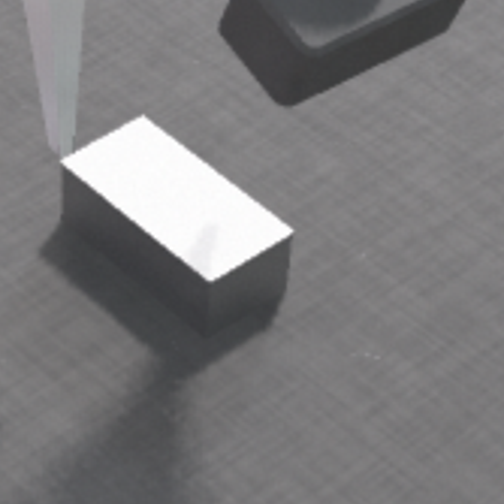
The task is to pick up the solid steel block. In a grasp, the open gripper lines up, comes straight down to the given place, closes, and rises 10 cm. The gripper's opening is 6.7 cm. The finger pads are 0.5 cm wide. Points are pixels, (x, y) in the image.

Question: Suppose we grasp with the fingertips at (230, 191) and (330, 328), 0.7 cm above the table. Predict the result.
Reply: It slips out as the fingers close.
